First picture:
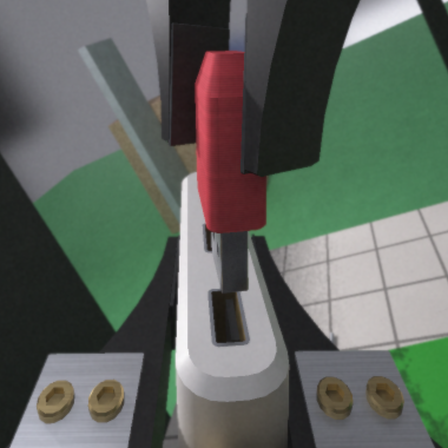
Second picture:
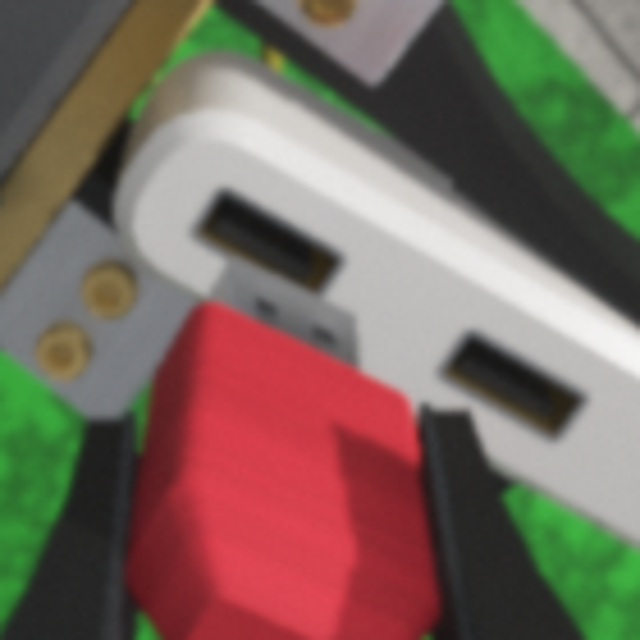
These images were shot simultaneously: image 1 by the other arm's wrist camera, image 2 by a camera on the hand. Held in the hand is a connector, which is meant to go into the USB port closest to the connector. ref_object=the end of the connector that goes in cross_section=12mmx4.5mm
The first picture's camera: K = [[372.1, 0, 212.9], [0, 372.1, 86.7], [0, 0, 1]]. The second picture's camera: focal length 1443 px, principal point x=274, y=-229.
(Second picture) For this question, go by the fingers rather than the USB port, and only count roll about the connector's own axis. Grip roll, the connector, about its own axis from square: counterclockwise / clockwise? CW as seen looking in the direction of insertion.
Clockwise

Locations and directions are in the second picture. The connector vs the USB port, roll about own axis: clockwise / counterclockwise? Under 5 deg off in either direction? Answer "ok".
ok

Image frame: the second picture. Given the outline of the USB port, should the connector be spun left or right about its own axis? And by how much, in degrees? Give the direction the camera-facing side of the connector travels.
Right, 4 deg

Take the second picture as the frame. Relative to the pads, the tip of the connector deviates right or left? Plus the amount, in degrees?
Right, 2 deg

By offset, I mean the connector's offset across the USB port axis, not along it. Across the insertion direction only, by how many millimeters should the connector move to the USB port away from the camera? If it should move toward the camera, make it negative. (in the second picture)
-1 mm

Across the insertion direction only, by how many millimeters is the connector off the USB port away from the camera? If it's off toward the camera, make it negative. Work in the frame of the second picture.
+1 mm

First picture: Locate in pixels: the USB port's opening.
x=227, y=314

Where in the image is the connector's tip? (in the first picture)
x=228, y=270

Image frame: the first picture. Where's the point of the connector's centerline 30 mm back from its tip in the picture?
x=226, y=103

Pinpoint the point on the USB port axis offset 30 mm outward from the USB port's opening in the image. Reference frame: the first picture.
x=224, y=147

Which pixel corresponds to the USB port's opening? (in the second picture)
x=268, y=246

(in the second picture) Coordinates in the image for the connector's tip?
x=282, y=304

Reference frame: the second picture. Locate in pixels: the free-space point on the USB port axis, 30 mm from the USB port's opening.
x=263, y=470

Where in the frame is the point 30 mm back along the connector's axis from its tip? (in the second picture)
x=281, y=563

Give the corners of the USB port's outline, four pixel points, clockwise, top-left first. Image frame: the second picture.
x=222, y=191, x=341, y=258, x=312, y=301, x=194, y=234

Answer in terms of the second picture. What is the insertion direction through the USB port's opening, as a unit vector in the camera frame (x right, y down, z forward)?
[0.01, -0.19, 0.98]

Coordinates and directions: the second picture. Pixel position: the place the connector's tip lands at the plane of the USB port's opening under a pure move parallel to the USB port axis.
x=282, y=261

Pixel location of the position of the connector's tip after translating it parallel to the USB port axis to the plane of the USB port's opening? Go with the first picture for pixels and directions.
x=229, y=306

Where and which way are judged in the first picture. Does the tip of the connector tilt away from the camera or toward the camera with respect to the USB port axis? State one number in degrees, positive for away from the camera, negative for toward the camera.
0
